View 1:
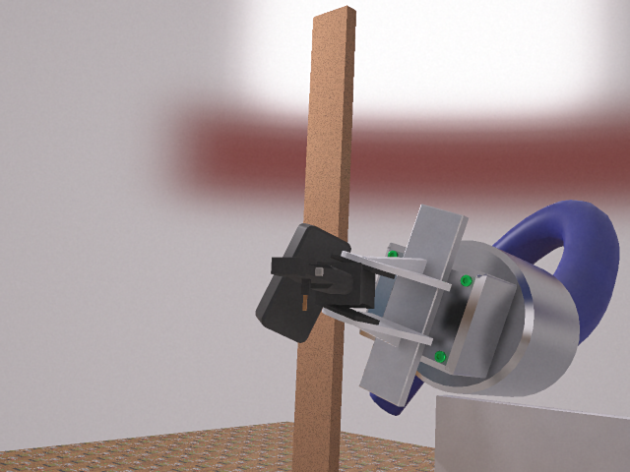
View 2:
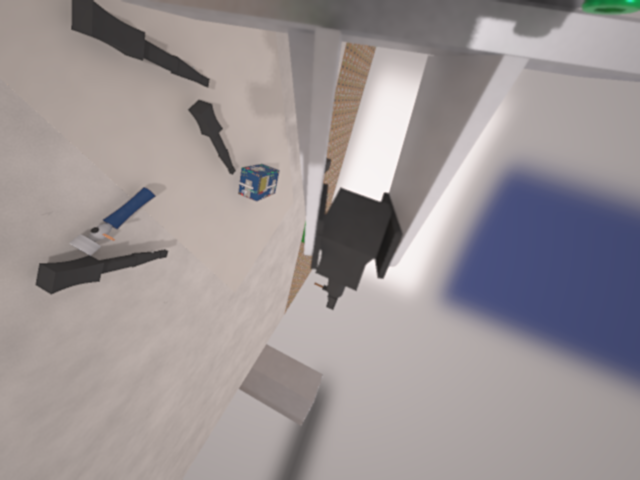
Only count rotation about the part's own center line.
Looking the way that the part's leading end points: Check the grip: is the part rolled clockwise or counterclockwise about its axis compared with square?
clockwise
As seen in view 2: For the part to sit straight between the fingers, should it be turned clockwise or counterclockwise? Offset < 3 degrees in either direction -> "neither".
counterclockwise
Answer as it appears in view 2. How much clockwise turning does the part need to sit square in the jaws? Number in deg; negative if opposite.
-18
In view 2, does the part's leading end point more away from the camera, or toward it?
away
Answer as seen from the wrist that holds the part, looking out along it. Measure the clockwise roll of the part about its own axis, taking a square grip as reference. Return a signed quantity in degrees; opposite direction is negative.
18
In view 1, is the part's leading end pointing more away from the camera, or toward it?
toward
